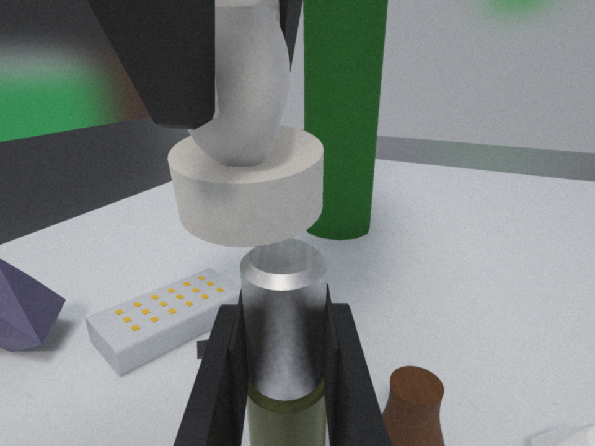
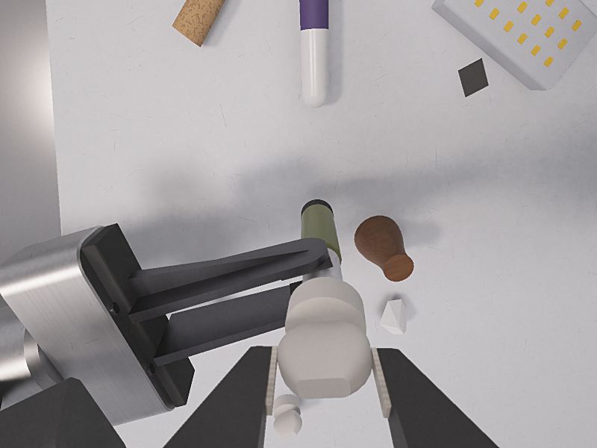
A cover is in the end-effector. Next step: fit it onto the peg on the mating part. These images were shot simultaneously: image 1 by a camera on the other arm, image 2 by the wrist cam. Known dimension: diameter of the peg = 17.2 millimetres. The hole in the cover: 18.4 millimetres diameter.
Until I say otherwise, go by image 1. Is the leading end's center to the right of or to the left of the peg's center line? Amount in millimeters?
left, 5.6 mm

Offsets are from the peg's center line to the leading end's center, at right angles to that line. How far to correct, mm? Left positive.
-5.6 mm

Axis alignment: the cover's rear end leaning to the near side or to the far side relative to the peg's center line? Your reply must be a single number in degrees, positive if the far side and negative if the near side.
-4

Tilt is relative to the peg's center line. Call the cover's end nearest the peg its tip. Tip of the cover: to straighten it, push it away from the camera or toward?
Toward

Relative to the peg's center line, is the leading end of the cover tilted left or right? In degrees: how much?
right, 1°

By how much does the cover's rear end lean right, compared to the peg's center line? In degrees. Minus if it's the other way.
-1

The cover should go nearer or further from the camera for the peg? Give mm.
Nearer, 1.6 mm.

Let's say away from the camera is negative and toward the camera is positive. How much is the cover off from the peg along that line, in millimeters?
-1.6 mm
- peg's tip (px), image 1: [283, 255]
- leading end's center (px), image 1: [251, 206]
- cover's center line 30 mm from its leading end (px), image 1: [236, 30]
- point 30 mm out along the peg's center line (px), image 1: [279, 96]
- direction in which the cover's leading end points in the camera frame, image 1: [0.02, 0.84, 0.54]
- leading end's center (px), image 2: [325, 308]
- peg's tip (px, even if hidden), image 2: [324, 304]
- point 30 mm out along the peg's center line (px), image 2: [329, 365]
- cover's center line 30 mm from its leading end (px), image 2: [323, 377]
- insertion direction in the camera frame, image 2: [0.02, -0.41, 0.91]
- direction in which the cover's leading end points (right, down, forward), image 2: [0.10, -0.42, 0.90]
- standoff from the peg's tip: 9.9 mm
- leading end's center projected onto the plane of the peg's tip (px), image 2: [324, 291]
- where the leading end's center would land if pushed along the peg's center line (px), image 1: [254, 252]

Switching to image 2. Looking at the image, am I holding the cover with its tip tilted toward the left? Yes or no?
No

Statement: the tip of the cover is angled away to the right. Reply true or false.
true
